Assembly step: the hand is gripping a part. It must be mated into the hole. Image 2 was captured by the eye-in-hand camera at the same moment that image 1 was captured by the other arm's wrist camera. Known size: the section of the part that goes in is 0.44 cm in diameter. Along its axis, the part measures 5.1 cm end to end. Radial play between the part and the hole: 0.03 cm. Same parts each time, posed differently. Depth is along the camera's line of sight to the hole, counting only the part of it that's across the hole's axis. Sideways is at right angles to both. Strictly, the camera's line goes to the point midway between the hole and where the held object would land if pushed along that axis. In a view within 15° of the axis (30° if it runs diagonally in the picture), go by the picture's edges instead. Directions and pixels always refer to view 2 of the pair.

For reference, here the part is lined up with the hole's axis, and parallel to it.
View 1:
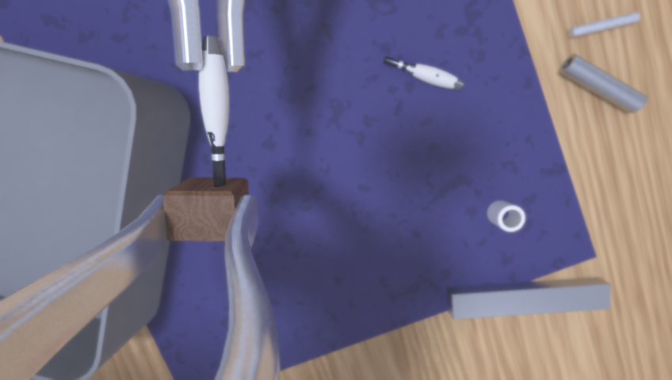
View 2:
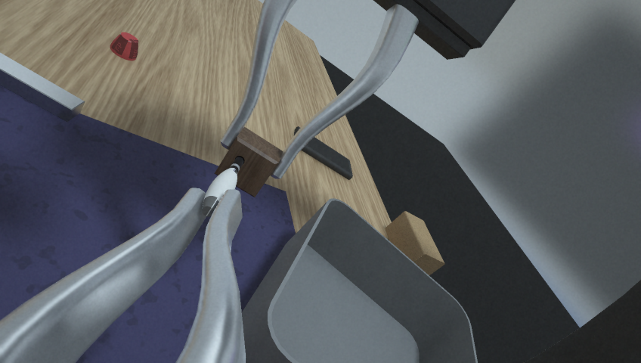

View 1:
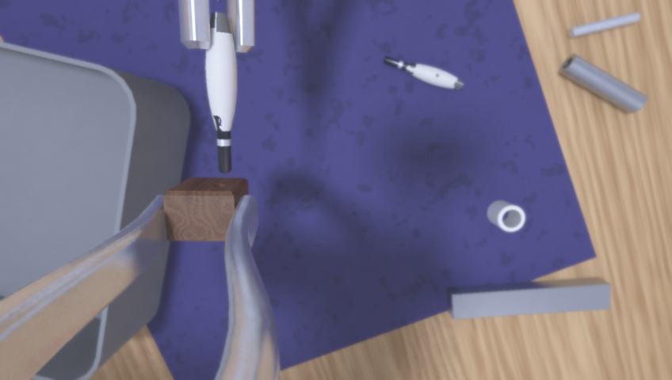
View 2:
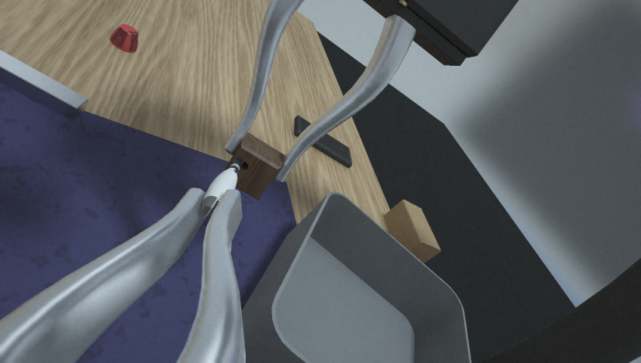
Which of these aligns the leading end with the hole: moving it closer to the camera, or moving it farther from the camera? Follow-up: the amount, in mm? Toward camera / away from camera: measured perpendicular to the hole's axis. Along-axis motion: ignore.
5 mm farther
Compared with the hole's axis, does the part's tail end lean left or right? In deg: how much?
1.7° left
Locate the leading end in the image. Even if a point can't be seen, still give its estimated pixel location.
x=239, y=160
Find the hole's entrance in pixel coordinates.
x=243, y=165

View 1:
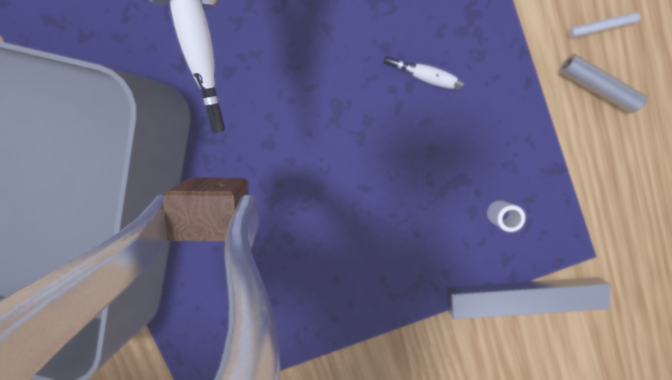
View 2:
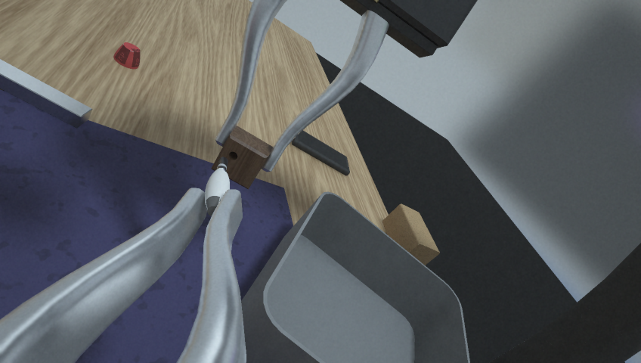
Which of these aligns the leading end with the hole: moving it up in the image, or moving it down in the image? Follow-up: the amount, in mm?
5 mm down
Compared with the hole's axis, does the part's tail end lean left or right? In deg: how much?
11.3° right
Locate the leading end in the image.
x=223, y=160
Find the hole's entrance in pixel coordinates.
x=233, y=155

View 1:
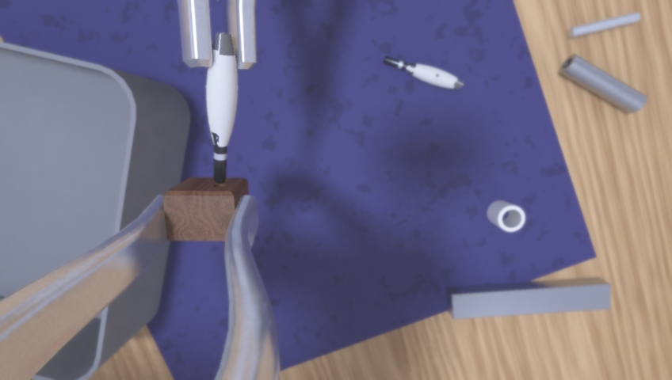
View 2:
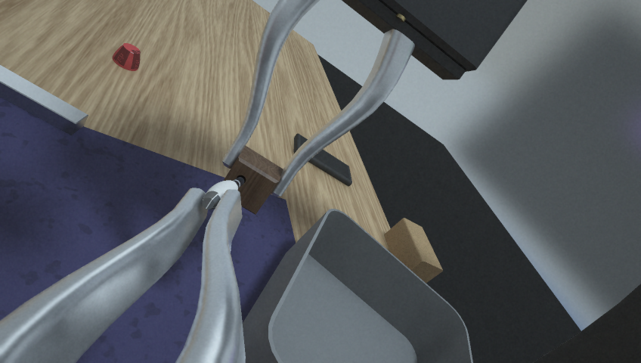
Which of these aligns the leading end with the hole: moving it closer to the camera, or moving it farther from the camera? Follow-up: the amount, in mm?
0 mm
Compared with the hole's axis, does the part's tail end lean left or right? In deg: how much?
7.3° left
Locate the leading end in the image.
x=240, y=181
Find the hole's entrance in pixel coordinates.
x=241, y=179

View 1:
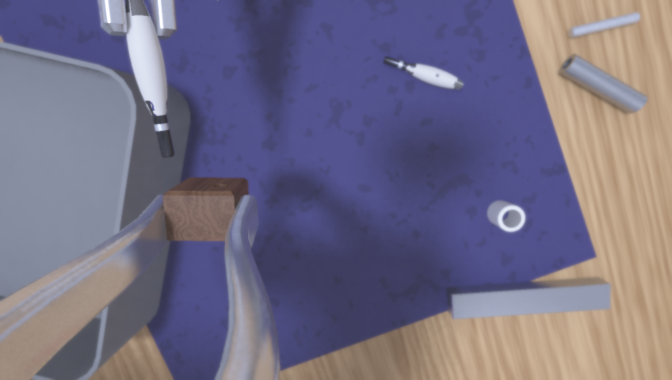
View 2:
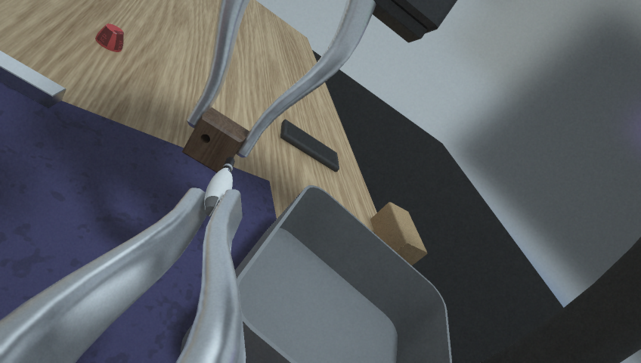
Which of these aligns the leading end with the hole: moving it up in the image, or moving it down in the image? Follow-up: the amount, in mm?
8 mm up
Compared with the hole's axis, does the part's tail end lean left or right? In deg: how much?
6.3° right
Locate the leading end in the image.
x=230, y=160
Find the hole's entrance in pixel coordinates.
x=205, y=138

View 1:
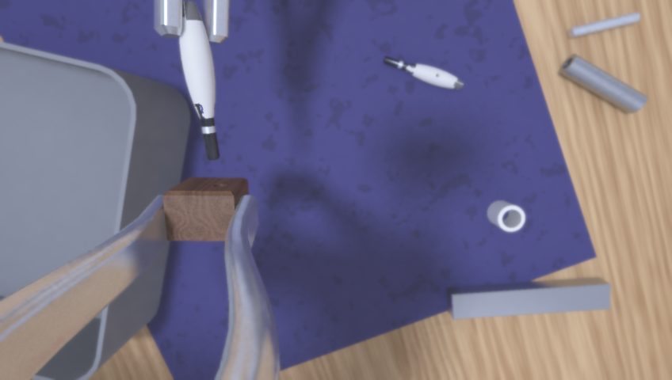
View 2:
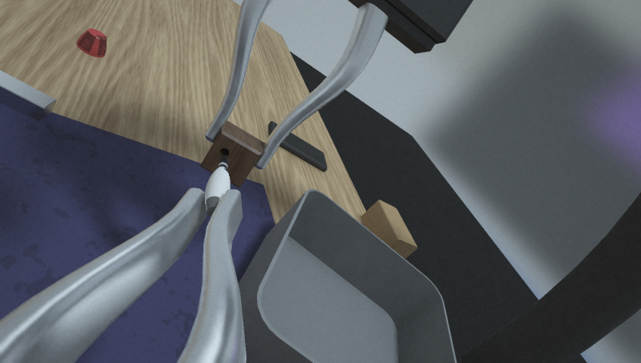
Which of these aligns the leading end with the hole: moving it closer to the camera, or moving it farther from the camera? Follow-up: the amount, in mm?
1 mm farther
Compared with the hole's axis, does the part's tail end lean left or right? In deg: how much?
5.1° right
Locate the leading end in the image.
x=224, y=158
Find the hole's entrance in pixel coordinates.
x=224, y=152
